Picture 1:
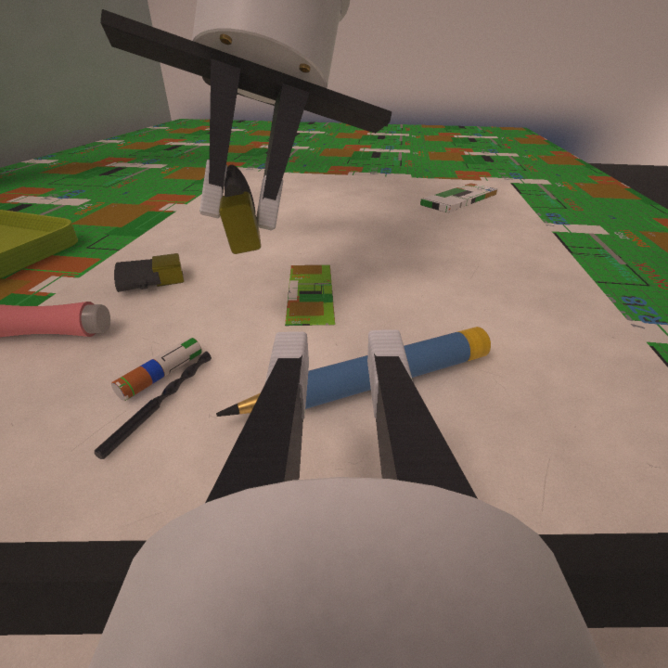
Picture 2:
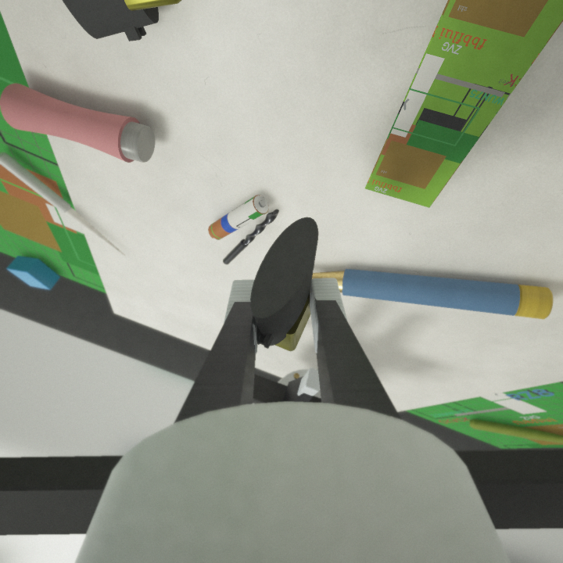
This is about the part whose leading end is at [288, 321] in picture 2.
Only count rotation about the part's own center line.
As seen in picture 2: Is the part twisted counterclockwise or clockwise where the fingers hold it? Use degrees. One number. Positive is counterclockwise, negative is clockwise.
-25

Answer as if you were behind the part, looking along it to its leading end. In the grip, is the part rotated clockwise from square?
Yes
